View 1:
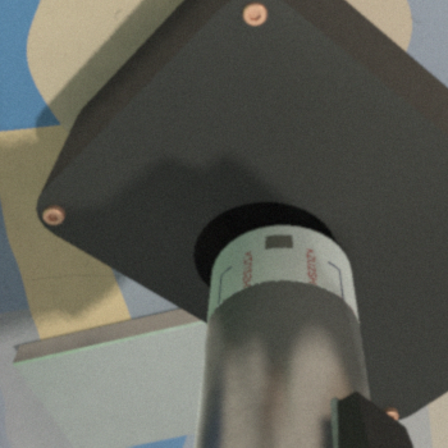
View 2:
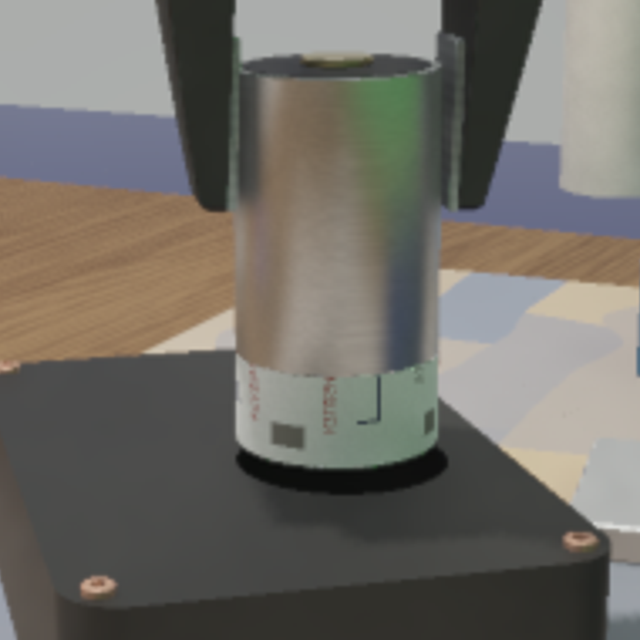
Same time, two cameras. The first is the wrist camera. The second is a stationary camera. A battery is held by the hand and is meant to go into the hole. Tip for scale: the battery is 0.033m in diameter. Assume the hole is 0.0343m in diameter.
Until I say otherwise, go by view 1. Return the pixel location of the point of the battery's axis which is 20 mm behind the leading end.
[283, 358]

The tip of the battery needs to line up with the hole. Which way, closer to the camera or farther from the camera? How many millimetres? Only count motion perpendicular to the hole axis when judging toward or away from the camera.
4.5 mm closer

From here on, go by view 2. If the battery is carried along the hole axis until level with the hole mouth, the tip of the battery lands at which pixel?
[336, 447]

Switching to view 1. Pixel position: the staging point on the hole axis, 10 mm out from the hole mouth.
[265, 293]

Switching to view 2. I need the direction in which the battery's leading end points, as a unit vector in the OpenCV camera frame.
[0.02, 0.97, 0.25]

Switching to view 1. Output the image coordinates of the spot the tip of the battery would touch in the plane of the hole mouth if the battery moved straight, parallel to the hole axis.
[281, 270]

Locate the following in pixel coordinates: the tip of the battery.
[281, 277]

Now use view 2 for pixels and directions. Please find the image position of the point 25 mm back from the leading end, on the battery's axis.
[336, 288]

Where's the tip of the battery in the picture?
[336, 435]

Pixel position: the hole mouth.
[341, 458]

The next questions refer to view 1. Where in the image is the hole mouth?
[265, 257]

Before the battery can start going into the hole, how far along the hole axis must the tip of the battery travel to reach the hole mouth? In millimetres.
2.0 mm

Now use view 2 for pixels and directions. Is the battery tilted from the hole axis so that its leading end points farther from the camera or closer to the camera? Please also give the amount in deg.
1° farther
